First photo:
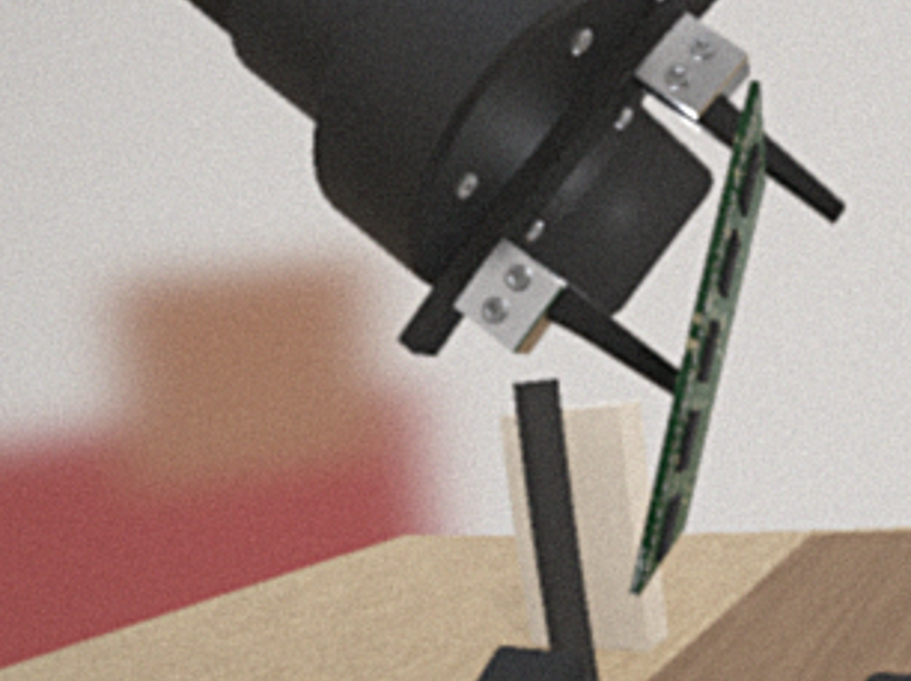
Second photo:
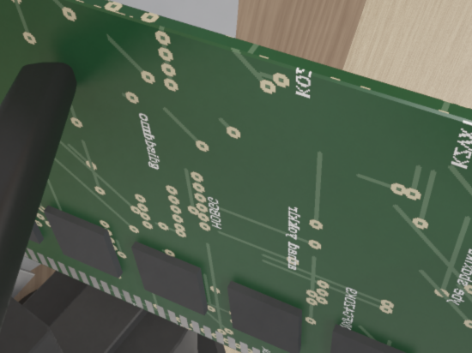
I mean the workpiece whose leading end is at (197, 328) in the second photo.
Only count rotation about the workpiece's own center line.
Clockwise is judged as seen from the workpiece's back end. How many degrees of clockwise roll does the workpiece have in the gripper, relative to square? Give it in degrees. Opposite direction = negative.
25
